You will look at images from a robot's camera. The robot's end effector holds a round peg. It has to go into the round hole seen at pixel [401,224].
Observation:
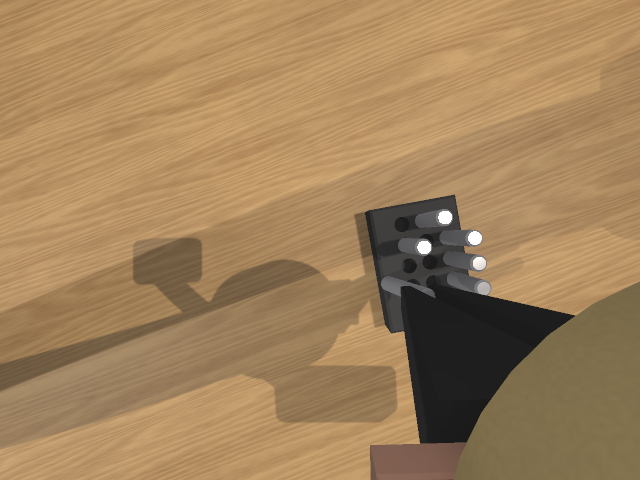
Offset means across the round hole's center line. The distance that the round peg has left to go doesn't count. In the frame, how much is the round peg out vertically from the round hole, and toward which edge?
37.2 mm, toward the bottom edge
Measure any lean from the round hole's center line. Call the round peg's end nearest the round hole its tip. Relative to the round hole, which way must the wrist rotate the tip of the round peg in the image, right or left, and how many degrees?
Right, 12 degrees
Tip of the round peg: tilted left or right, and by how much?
Left by 12°
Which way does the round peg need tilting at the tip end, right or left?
Right
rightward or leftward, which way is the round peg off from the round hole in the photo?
leftward
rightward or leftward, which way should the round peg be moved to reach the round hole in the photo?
rightward
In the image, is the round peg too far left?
Yes
